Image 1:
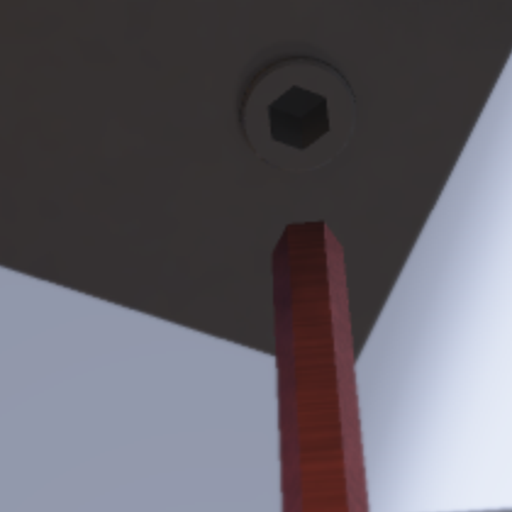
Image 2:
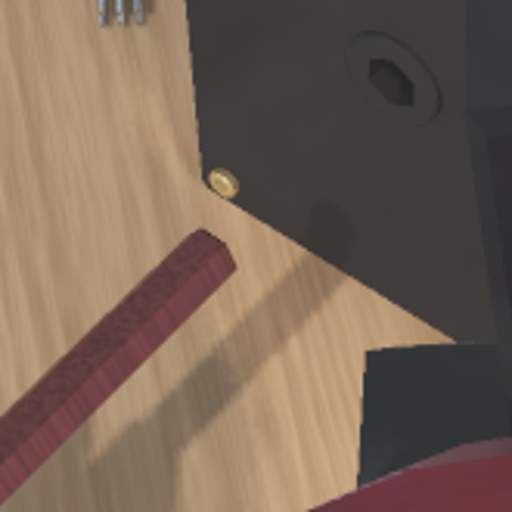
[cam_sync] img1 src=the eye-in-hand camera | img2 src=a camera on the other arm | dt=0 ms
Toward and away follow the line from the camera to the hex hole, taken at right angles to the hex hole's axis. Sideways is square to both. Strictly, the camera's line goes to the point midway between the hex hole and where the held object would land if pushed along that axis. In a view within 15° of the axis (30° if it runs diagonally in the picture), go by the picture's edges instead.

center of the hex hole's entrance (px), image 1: (298, 118)
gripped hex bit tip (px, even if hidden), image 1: (306, 248)
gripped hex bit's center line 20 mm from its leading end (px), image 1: (315, 363)
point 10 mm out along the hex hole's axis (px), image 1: (301, 160)
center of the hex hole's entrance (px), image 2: (391, 82)
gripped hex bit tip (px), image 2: (214, 250)
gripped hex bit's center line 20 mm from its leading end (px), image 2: (86, 376)
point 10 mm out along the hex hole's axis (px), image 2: (337, 136)
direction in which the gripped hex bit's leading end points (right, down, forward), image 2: [0.57, -0.63, 0.52]
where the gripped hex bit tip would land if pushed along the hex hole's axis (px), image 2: (385, 82)
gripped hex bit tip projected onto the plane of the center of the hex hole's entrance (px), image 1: (297, 110)
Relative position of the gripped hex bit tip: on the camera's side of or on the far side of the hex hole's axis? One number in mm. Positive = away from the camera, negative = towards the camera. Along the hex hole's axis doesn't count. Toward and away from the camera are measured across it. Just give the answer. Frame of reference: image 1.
-1
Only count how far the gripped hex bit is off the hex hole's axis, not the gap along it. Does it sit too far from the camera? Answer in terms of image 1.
No.
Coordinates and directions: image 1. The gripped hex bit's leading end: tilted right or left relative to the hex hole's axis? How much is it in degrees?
0°
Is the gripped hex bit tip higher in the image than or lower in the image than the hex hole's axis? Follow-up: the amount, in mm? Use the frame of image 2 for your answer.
0 mm
